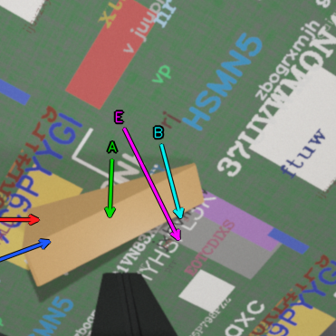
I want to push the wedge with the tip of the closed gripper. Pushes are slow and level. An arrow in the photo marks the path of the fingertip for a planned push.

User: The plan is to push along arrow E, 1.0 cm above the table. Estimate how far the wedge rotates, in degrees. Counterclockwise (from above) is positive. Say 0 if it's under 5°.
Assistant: -39
